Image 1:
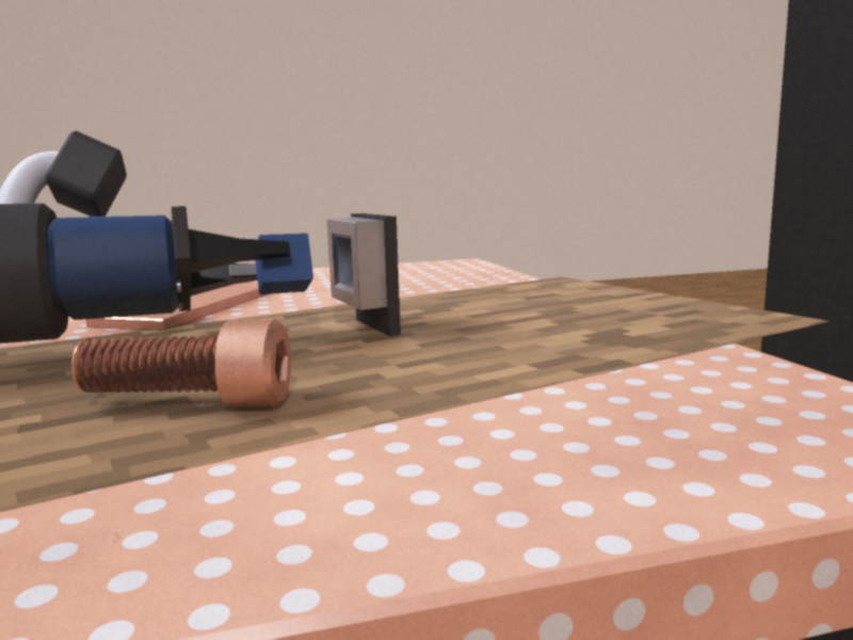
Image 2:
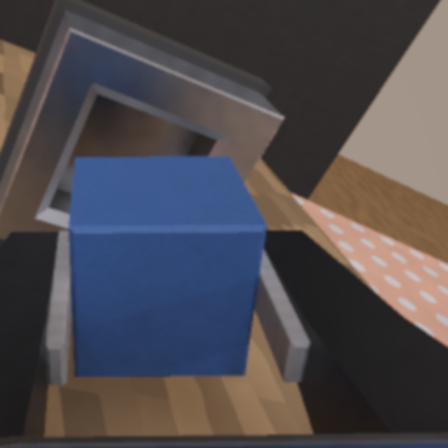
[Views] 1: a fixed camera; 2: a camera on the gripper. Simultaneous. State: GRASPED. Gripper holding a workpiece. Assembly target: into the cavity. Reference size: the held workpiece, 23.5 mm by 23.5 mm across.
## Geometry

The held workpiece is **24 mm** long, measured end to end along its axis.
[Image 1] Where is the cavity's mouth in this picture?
(342, 262)

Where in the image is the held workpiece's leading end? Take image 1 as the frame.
(307, 263)

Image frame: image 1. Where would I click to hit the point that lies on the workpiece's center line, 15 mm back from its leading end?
(277, 264)

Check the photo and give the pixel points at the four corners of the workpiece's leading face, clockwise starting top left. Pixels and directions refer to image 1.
(308, 234), (313, 278), (306, 290), (301, 249)

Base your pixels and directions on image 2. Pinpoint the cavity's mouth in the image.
(132, 179)

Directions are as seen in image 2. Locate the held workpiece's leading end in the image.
(149, 223)

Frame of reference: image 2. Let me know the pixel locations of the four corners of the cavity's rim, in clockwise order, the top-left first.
(98, 97), (220, 144), (161, 248), (48, 212)

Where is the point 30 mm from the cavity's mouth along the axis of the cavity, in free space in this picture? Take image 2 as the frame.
(161, 269)

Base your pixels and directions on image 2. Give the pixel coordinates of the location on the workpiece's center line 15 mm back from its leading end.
(157, 272)

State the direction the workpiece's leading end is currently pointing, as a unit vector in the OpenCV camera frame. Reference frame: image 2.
[-0.01, -0.47, 0.88]

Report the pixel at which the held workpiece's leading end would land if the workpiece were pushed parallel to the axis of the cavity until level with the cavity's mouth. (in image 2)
(133, 174)

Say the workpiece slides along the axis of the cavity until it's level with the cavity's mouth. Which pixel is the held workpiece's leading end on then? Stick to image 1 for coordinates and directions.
(342, 260)

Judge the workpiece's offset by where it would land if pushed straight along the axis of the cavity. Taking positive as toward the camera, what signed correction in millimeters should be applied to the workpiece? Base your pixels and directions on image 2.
-1 mm

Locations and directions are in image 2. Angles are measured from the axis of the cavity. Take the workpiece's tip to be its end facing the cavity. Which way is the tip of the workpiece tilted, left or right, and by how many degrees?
Right, 4.0 degrees

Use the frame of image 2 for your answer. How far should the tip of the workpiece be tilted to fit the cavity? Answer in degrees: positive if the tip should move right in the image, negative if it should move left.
-4.0°

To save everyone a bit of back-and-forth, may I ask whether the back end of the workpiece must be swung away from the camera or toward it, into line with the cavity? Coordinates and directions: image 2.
Away

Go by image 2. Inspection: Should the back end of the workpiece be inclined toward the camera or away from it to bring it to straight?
The back end should be inclined 5.0° away from the camera.

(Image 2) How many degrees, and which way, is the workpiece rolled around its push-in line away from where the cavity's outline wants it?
23.4° counterclockwise.

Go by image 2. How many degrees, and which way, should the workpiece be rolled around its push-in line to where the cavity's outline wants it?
23.4° clockwise.
